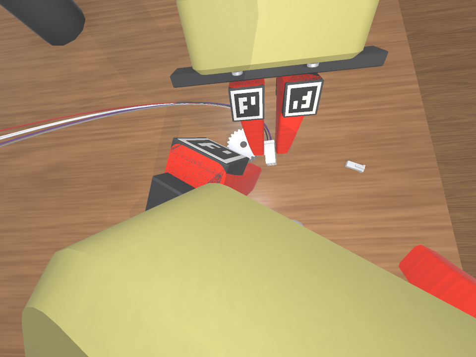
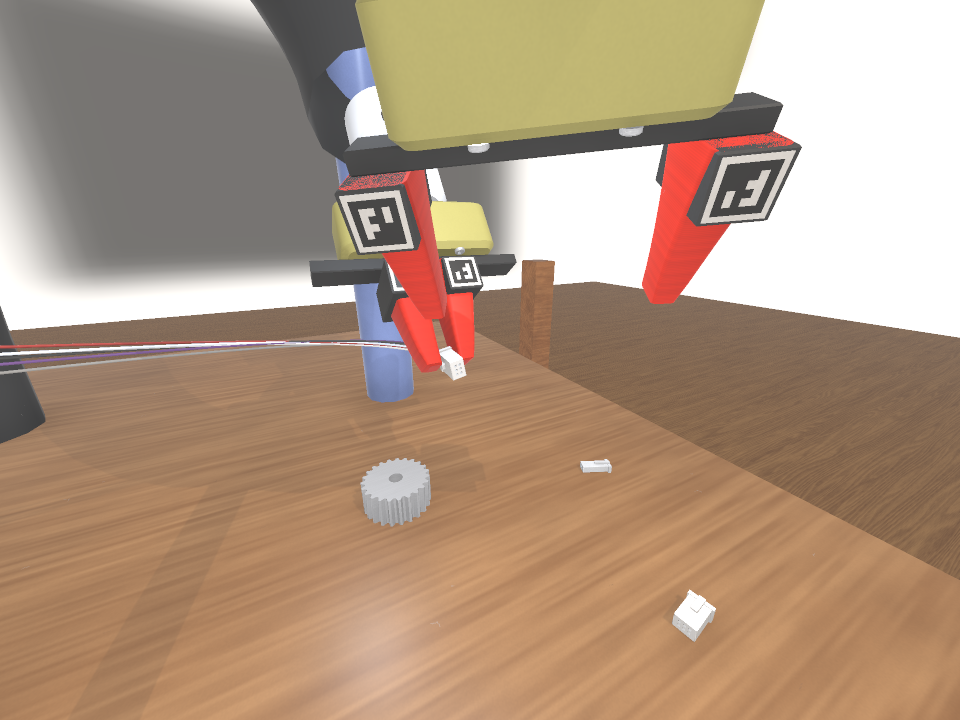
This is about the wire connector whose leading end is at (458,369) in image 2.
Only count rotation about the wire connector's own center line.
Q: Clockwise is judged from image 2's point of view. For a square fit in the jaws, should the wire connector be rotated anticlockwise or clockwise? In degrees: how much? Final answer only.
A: Clockwise, 11°

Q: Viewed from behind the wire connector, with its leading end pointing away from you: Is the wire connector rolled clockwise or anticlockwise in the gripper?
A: Clockwise
